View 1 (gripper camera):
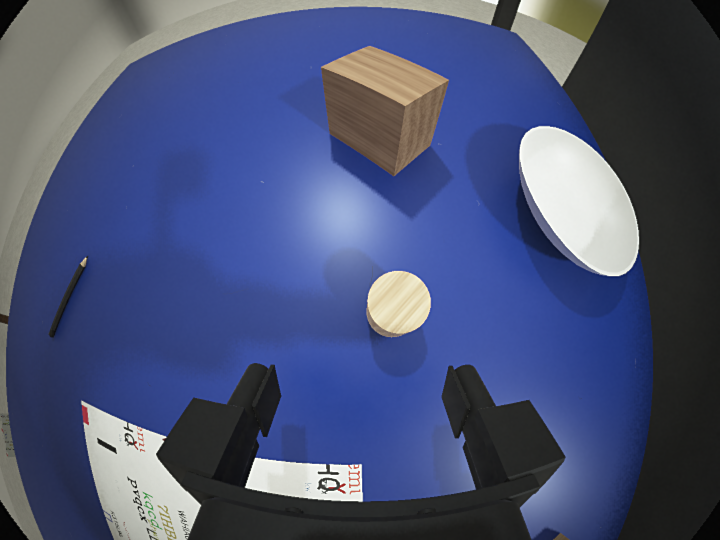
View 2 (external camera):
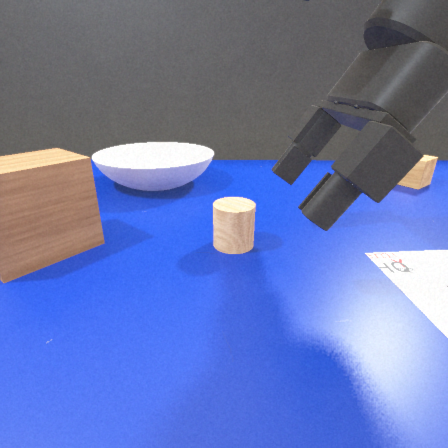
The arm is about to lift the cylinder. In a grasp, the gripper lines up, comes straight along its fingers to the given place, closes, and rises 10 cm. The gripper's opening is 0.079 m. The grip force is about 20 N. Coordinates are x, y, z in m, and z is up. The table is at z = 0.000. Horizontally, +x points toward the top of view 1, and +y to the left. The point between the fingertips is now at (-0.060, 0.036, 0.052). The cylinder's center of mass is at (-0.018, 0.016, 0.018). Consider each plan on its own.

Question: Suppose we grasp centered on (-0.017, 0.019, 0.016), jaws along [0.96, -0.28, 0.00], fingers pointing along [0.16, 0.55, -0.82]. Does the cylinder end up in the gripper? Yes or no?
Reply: Yes

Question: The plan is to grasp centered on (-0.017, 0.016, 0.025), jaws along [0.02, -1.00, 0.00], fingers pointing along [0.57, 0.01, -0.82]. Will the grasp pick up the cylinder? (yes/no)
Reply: yes

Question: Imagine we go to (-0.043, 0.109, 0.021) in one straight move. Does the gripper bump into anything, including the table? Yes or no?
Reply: No

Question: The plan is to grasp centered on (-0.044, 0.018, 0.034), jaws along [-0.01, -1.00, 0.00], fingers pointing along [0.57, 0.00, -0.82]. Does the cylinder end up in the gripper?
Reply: No

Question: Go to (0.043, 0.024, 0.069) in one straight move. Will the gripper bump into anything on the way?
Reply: No

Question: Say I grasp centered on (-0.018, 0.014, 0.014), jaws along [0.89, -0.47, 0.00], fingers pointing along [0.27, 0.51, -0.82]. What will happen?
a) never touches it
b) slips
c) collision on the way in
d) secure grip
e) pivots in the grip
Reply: d
